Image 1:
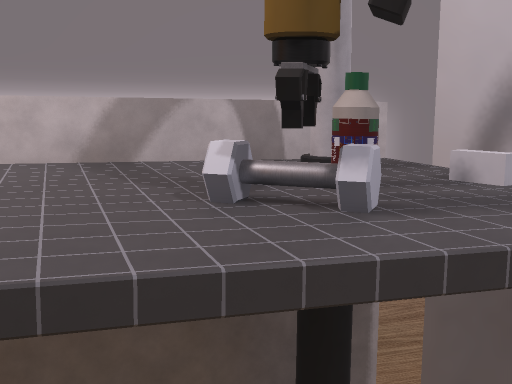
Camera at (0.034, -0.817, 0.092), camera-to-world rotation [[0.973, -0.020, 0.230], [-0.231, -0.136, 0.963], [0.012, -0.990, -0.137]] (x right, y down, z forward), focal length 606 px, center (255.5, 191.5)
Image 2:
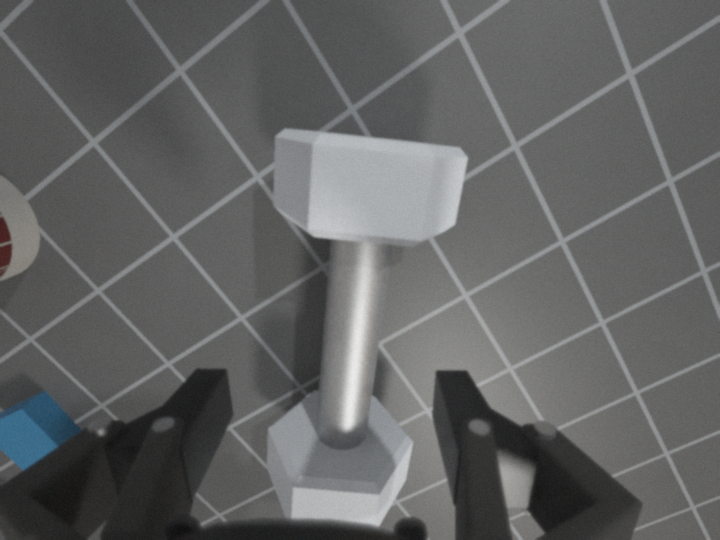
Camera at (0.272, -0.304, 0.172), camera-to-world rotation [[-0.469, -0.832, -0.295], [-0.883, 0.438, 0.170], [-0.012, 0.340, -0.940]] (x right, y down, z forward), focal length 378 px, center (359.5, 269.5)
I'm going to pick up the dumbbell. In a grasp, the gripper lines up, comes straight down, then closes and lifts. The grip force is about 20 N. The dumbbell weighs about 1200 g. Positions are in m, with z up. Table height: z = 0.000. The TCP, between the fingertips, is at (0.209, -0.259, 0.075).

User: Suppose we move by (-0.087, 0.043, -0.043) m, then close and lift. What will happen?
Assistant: A finger catches its edge, and pushes it aside.

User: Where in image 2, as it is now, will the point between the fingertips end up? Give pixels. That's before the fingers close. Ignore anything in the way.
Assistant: (349, 498)

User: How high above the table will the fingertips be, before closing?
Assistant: 0.032 m
